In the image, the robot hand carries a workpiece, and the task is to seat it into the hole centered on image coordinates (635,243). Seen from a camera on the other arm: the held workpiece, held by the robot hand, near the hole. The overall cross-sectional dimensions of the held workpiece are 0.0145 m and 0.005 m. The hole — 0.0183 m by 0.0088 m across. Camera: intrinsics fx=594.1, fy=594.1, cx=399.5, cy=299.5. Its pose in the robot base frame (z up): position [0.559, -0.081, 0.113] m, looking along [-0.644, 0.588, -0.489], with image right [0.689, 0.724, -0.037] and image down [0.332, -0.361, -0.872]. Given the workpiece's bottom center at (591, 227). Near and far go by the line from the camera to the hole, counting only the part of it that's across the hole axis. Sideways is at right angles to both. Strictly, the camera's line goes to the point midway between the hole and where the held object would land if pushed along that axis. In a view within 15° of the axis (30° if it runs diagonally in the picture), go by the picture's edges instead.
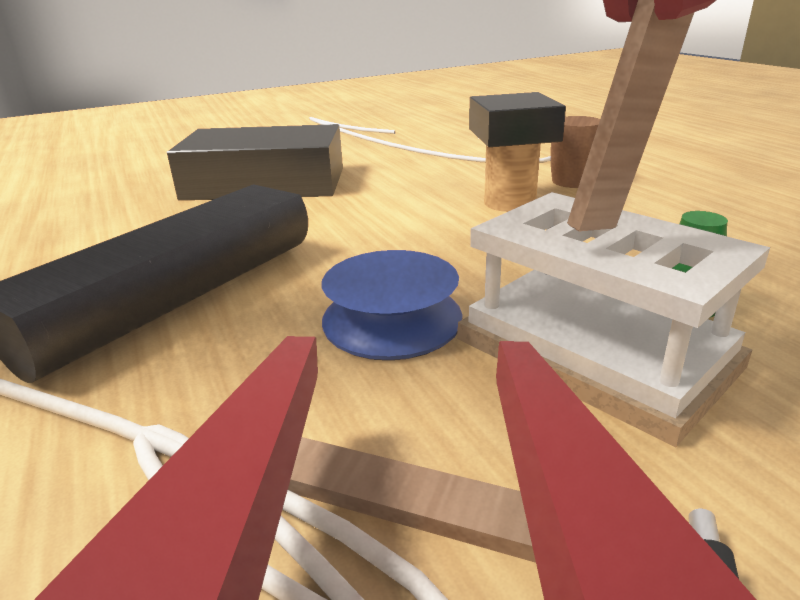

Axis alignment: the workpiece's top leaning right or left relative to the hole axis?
right

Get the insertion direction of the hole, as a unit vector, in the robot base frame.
[0.00, 0.00, -1.00]

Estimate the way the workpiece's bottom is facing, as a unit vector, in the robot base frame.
[-0.14, -0.14, -0.98]

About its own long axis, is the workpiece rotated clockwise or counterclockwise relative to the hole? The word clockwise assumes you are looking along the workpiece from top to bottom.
clockwise

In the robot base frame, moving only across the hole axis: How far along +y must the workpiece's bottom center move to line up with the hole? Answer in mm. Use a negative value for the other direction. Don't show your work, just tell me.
13.2

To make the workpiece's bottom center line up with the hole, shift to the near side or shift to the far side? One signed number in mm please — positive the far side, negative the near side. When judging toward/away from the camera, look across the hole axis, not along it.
8.5

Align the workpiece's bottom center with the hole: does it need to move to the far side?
yes

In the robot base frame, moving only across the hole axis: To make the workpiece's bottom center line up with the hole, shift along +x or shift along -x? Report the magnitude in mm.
7.5 mm +x

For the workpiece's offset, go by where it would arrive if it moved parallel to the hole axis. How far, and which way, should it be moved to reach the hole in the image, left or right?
12.5 mm right
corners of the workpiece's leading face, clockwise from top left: (569, 225), (602, 223), (612, 228), (578, 231)
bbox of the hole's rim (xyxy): [605, 230, 663, 257]
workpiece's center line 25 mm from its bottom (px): (620, 140)
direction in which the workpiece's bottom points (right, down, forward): [-0.16, 0.86, 0.49]
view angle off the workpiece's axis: 72°
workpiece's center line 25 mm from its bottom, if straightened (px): (602, 138)
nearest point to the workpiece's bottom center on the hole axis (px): (638, 220)
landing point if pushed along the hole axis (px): (588, 249)
